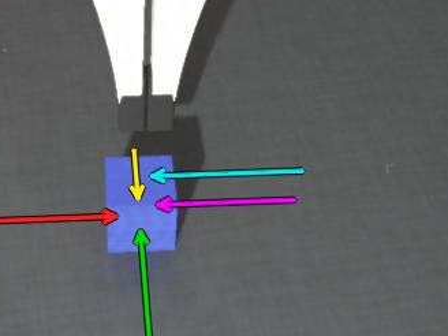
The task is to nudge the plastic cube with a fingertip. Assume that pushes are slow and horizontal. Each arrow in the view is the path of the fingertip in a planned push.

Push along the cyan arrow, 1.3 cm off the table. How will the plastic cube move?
It slides, and turns counterclockwise by about 40° (seen from above).
